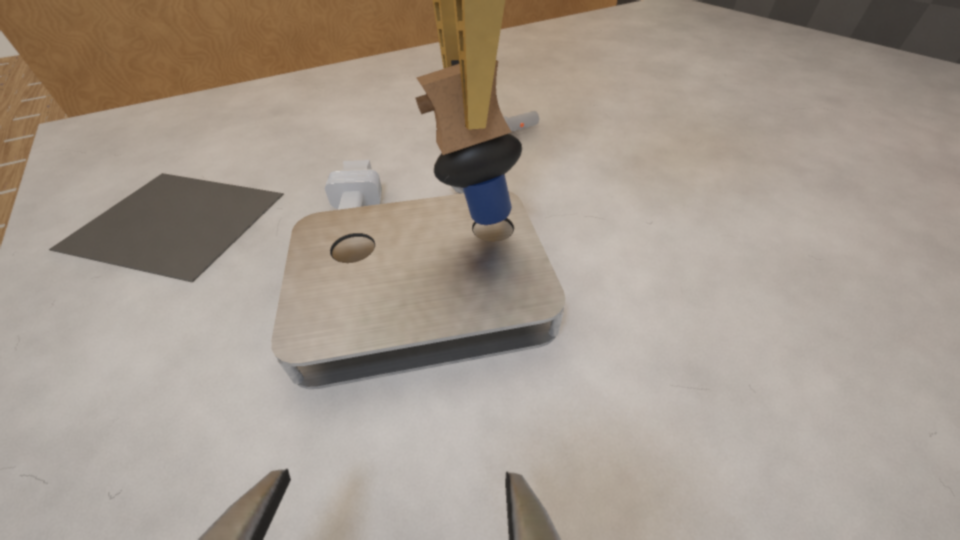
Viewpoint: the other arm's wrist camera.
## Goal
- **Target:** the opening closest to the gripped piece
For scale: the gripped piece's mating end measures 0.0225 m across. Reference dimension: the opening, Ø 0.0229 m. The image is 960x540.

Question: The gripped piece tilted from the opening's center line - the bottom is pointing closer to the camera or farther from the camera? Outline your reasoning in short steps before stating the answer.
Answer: If it were straight, the gripped piece would be seen about 52° from end-on
It's seen about 60° from end-on
Its rear end leans 60 - 52 = 8° farther from the camera, so its bottom points closer to the camera
So: closer

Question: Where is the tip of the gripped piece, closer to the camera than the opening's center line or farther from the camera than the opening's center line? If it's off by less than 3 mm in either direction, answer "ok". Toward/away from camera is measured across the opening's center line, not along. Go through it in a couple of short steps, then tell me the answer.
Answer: Bottom at [491, 214], opening at [493, 227]
Gap along the axis ≈ 12.9 mm
Pushed straight in, it lands at [491, 233]
Its miss has a component of 5.6 px closer to the camera
Scale that way ≈ 1.16 px/mm
Offset = 5.6 / 1.16 = 4.8 mm
So: closer

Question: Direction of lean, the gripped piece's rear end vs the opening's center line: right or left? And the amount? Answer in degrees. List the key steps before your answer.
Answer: Bottom at [491, 214]
50 mm back along its center line: [468, 122]
If it were straight, that would be at [493, 125]
The difference has a component of 25.2 px left
At about 2.22 px/mm, that's 25.2 / 2.22 = 11.4 mm
Its rear end leans asin(11.4 / 50) = 13° that way, so its bottom points right
So: left, 13°

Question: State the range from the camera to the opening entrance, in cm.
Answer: 22.5 cm
